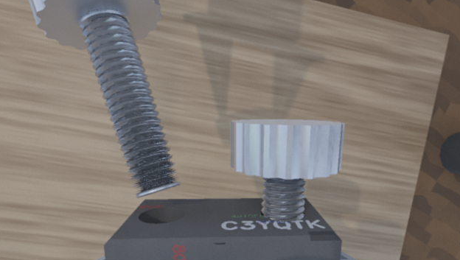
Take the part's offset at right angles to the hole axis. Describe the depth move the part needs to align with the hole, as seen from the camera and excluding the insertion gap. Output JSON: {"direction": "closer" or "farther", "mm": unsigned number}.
{"direction": "farther", "mm": 5.4}
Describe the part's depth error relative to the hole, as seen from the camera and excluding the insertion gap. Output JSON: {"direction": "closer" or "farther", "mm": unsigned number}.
{"direction": "closer", "mm": 5.4}
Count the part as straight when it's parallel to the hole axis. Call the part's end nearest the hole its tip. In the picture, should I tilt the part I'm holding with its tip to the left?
Yes
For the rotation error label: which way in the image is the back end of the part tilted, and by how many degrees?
Left, 14°
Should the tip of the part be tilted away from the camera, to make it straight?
Yes
